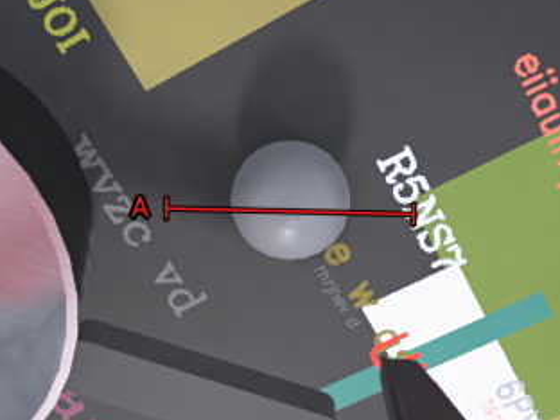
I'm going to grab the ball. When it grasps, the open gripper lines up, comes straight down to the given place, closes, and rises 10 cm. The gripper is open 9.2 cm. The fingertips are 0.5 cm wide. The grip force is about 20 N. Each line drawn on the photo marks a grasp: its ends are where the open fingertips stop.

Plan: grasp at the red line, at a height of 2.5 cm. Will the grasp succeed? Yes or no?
Yes
